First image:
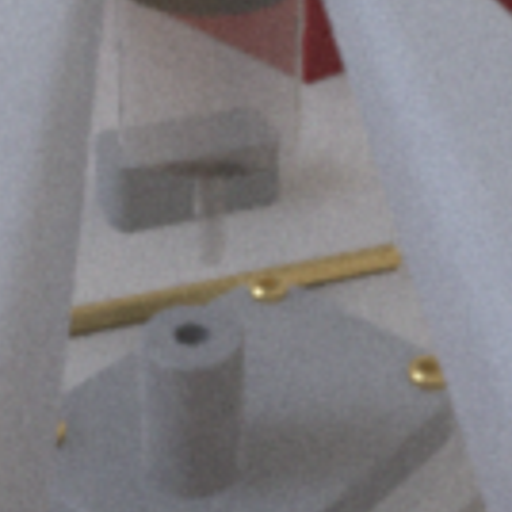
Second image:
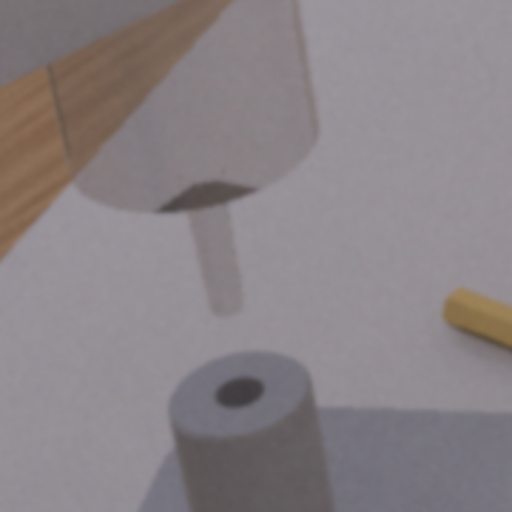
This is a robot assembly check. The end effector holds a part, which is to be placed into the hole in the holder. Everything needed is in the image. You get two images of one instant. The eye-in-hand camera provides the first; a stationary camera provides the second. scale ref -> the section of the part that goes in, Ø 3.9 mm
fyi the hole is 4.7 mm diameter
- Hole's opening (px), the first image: (191, 334)
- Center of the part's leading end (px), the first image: (209, 259)
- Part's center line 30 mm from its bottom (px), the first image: (208, 41)
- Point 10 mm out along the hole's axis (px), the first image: (190, 267)
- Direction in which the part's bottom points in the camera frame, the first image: [0.01, 0.95, 0.32]
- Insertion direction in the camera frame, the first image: [0.01, 0.95, 0.32]
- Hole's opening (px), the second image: (239, 392)
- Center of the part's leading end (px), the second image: (227, 307)
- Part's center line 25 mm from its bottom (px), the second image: (180, 73)
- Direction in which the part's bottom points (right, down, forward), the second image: [0.08, 0.89, 0.44]
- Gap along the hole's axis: 11.4 mm
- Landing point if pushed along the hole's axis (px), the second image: (247, 406)
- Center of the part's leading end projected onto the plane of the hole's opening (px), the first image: (210, 336)
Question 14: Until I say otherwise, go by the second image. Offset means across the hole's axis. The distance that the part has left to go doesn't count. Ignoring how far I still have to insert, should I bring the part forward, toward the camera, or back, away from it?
I should bring it back.
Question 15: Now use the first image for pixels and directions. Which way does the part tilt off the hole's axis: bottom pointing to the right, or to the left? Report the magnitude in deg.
0°
